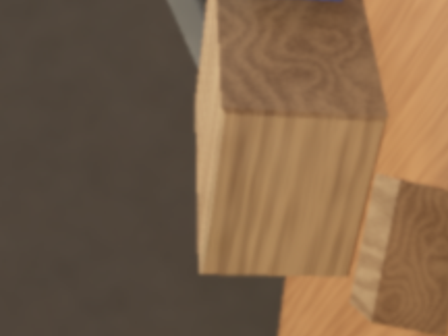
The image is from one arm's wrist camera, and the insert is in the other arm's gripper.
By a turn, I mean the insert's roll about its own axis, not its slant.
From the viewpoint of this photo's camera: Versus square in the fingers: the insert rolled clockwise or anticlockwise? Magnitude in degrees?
0°
